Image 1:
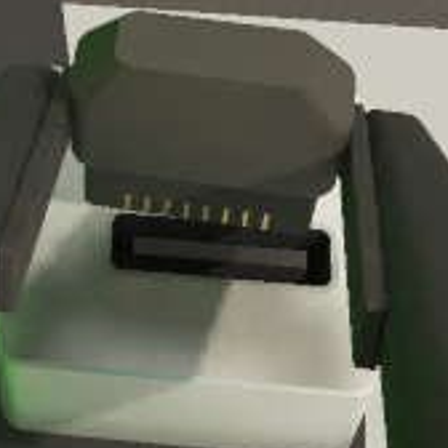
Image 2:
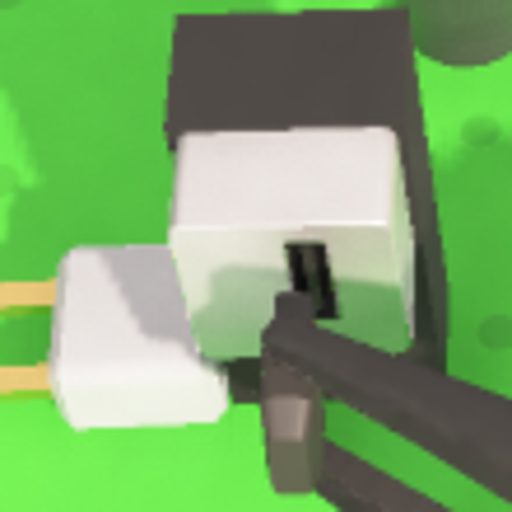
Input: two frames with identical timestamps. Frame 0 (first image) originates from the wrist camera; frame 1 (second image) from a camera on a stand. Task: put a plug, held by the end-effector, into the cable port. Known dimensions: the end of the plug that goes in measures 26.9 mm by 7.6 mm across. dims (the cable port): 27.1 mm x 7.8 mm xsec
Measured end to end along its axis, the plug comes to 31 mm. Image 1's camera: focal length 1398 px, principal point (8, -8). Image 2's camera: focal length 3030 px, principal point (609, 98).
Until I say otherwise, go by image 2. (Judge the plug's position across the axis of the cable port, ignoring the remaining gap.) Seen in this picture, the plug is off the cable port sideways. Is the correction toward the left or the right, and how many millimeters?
Toward the right, 2 mm
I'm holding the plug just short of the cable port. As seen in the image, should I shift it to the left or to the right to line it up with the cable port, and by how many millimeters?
To the right, 2 mm
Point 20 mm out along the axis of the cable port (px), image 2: (306, 368)
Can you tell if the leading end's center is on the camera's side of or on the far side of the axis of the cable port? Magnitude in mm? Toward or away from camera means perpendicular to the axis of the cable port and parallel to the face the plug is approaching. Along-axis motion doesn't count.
Far side, 4 mm
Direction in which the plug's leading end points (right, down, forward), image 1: [0.05, 0.60, 0.80]
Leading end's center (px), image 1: (198, 192)
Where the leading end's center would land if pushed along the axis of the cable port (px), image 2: (300, 291)
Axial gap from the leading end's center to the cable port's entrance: 9 mm
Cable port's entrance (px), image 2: (312, 281)
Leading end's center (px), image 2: (298, 330)
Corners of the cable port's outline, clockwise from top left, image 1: (113, 212), (330, 230), (331, 288), (108, 268)
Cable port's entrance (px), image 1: (220, 249)
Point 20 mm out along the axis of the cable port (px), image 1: (232, 168)
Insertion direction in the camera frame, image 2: [-0.01, -0.79, 0.61]
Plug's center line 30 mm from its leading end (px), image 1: (215, 51)
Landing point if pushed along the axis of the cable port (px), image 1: (193, 228)
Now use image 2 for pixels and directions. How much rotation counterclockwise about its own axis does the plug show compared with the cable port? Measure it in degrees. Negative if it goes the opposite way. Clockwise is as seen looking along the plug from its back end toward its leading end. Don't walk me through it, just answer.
-4
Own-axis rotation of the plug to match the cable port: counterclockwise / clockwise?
Counterclockwise
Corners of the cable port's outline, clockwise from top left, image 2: (283, 241), (324, 240), (339, 319), (300, 320)
